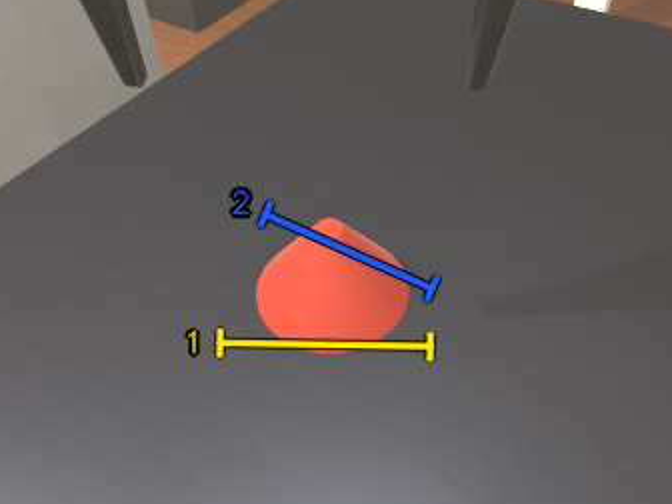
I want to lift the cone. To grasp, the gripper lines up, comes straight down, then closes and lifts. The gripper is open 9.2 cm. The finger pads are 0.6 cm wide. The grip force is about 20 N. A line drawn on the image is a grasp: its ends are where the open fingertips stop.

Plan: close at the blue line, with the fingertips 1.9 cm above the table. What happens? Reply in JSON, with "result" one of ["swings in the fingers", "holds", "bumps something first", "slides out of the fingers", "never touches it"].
{"result": "slides out of the fingers"}
